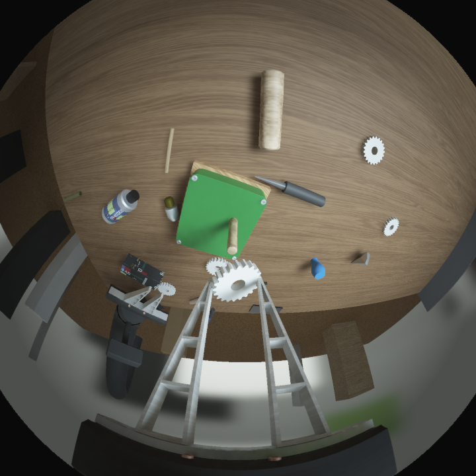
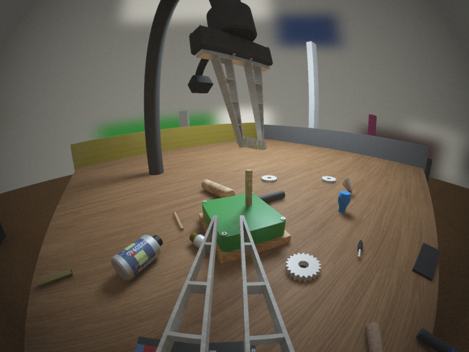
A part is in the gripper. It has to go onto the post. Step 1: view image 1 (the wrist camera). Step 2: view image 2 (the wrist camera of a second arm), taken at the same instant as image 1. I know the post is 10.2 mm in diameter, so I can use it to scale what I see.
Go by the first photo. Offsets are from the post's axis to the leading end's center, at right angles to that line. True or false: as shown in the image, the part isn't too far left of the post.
True
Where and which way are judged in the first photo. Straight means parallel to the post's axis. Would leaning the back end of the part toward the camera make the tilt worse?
Yes
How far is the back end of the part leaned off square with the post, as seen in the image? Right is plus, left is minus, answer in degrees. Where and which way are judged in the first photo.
21°
